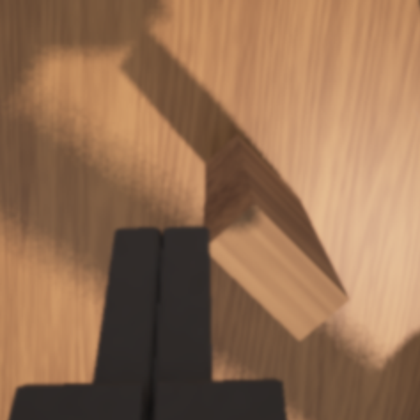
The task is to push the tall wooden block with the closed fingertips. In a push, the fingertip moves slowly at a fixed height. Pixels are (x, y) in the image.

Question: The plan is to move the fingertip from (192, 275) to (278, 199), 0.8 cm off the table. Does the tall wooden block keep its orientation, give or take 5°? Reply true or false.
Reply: false
